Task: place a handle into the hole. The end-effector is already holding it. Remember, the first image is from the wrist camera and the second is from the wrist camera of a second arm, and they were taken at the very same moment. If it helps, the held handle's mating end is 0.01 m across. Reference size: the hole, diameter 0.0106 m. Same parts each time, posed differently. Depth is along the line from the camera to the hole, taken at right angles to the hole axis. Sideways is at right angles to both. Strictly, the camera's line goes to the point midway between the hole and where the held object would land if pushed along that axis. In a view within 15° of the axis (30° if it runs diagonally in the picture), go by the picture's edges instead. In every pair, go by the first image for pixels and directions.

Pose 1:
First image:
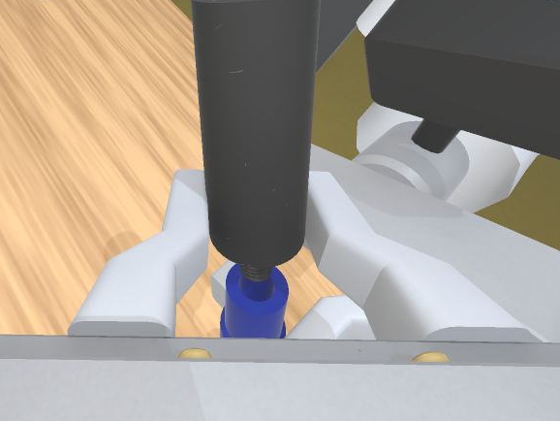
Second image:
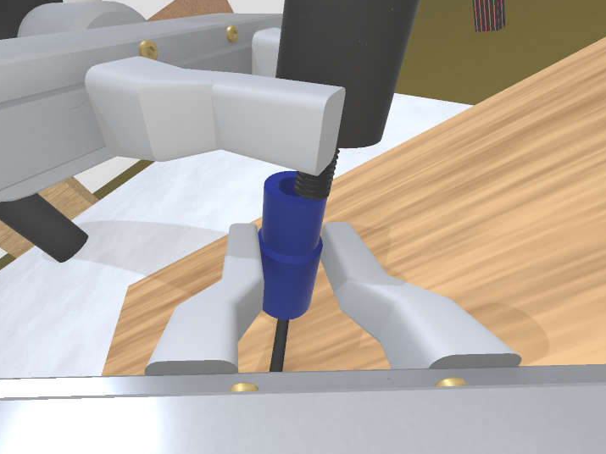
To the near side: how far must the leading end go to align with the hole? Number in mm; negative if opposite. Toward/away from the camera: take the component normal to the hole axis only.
5.1
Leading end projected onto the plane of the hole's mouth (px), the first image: (255, 269)

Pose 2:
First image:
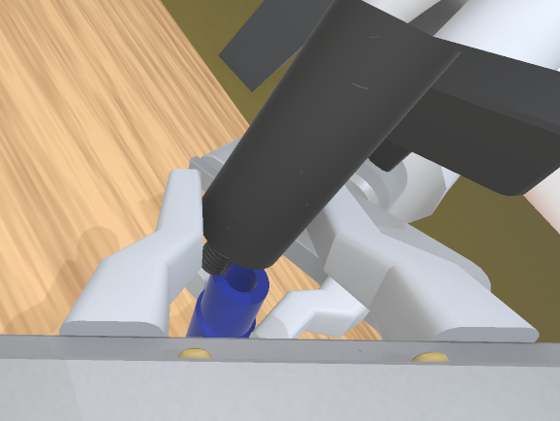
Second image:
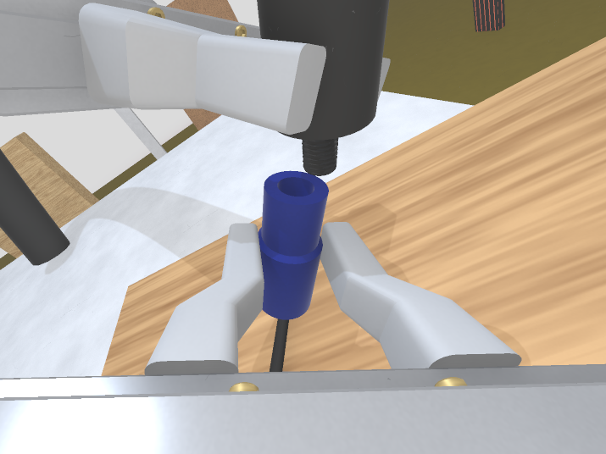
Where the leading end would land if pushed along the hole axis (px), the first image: (209, 268)

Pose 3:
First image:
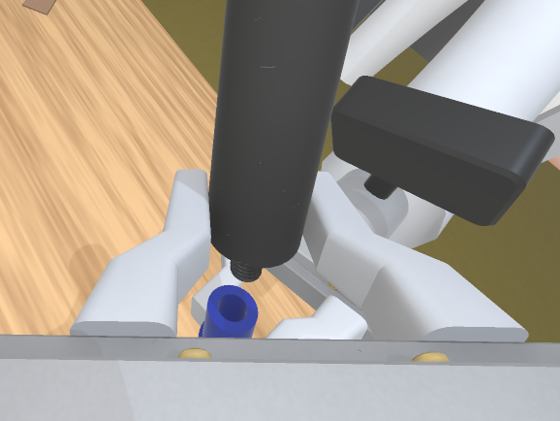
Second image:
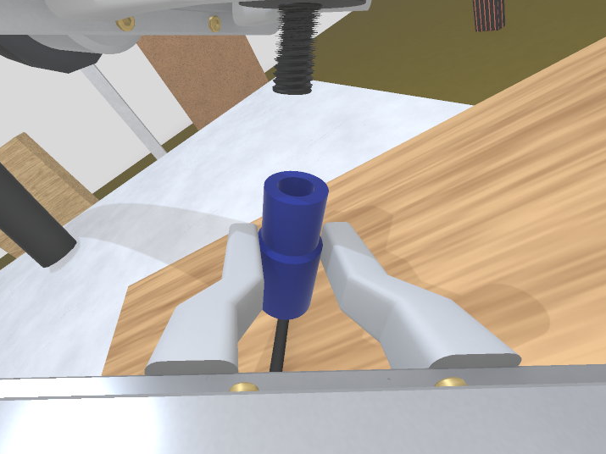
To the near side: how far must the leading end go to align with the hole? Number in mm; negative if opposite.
-4.1
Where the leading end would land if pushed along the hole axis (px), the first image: (233, 319)

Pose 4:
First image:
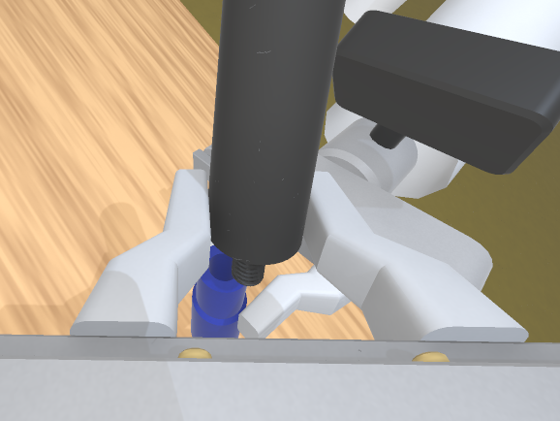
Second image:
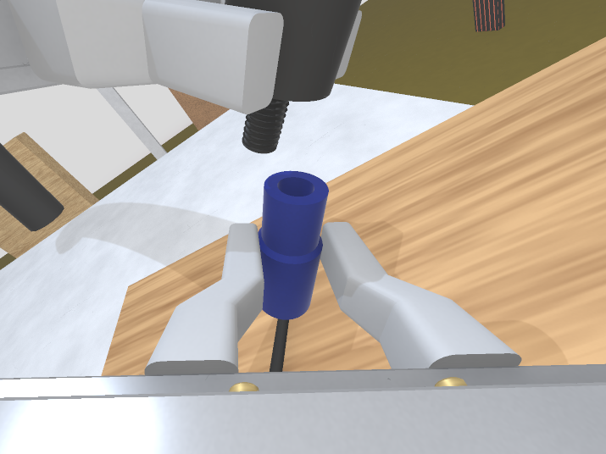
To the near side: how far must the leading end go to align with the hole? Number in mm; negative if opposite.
-7.9
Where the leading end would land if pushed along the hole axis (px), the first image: (242, 294)

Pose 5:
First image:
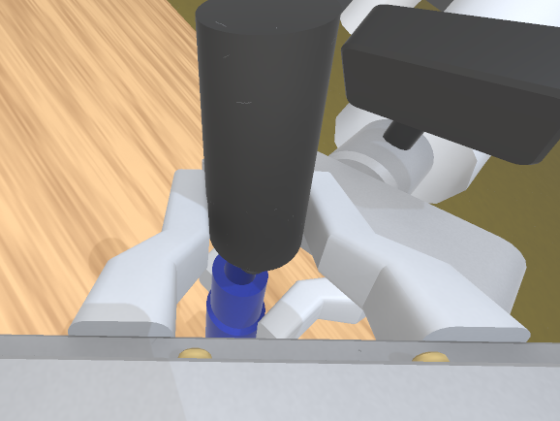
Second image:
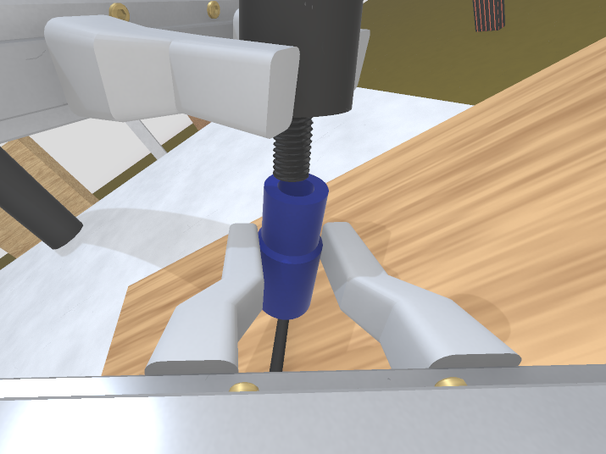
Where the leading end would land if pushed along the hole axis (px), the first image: (250, 270)
